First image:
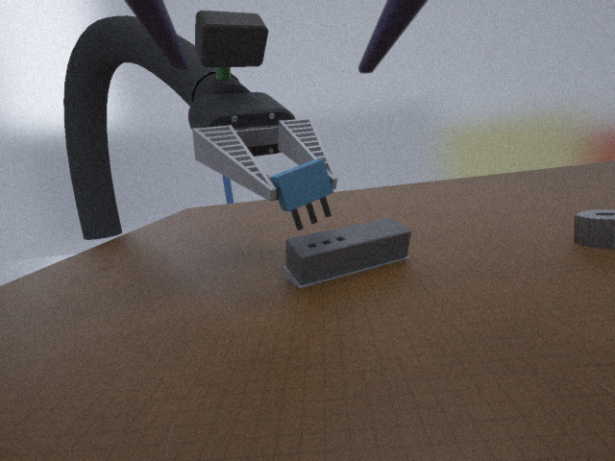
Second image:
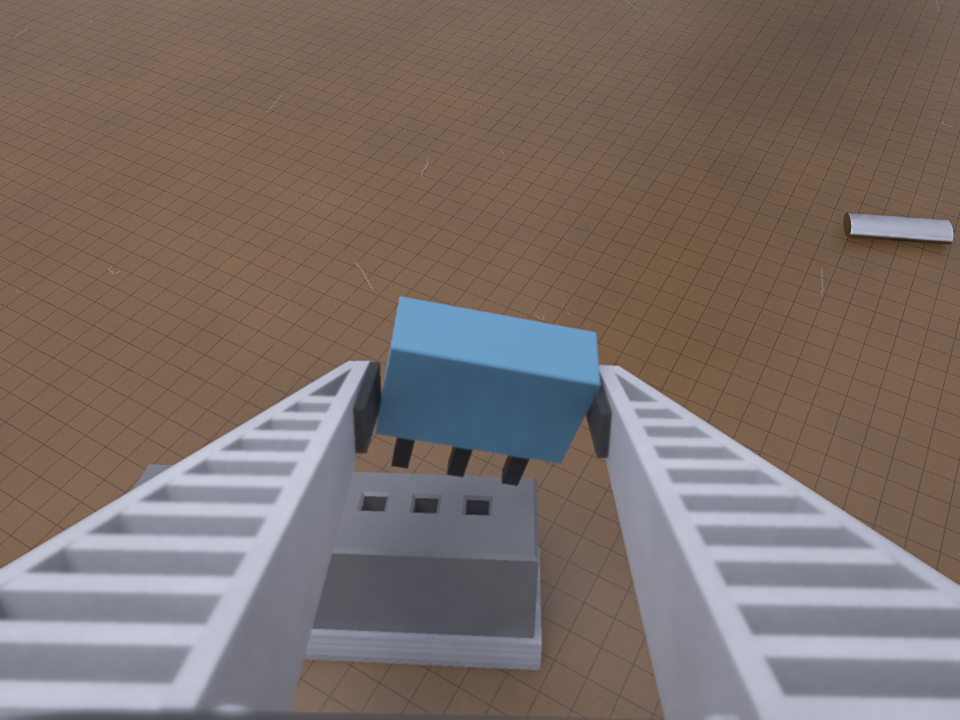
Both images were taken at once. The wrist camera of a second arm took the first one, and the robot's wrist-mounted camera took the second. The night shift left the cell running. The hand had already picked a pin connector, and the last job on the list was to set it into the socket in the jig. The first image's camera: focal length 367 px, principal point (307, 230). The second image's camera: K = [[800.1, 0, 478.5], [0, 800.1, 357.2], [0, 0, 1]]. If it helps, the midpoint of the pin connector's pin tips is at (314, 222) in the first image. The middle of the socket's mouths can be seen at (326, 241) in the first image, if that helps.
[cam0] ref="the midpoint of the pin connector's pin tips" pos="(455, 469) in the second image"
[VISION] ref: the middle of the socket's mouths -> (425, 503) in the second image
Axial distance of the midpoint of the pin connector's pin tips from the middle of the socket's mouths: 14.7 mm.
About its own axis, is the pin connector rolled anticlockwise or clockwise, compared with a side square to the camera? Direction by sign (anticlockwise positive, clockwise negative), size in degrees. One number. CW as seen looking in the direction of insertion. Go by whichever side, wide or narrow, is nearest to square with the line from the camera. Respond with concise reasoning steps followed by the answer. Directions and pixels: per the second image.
Across its tip, its midline runs from (392, 459) to (517, 479)
Square to the camera, that would run from (394, 448) to (516, 489)
So it's rolled about 12° anticlockwise
Answer: 12

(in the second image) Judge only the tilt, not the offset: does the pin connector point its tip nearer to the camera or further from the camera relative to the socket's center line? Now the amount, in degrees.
Further, 18°

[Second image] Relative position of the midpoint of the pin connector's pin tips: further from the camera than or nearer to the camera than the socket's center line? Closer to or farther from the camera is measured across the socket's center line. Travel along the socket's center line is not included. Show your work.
The second image: tip at (455, 469), socket at (425, 503)
The first image: tip at (314, 222), socket at (326, 241)
Let g be the gap along the axis, d the offset away from the second image's camera, and s the offset to the right in the second image
s ≈ 6.8 mm
In the second image it looks 6.9 mm out along the axis: 0.76 g + 0.65 d - 0.02 s = 6.9
In the first image it looks 13.4 mm out along the axis: 0.87 g - 0.4 d - 0.29 s = 13.4
Solving: g = 14.7 mm, d = -6.4 mm
Answer: Nearer

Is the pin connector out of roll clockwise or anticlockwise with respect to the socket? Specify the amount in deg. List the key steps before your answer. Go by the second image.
Across its tip, its midline runs from (392, 459) to (517, 479)
Matched to the socket, that would run from (392, 457) to (517, 481)
So it's rolled about 2° anticlockwise
Answer: Anticlockwise, 2°

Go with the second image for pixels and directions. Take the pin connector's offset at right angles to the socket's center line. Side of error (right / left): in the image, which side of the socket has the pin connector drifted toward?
Right

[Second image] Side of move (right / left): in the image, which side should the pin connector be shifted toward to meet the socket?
Left

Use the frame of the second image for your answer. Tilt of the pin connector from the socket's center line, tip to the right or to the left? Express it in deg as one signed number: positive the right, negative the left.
-11

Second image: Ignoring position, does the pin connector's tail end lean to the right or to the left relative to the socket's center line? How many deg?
Right, 11°
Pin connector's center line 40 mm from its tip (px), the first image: (297, 169)
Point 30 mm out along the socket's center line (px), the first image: (328, 204)
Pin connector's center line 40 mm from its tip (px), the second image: (496, 345)
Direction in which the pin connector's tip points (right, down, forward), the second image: [-0.21, 0.66, 0.73]
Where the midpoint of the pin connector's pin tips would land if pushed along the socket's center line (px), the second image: (456, 521)
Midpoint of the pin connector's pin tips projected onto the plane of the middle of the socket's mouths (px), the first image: (314, 240)

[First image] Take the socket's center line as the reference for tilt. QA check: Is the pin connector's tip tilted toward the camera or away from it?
The tip is tilted 9° toward the camera.

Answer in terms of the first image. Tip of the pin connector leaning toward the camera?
Yes
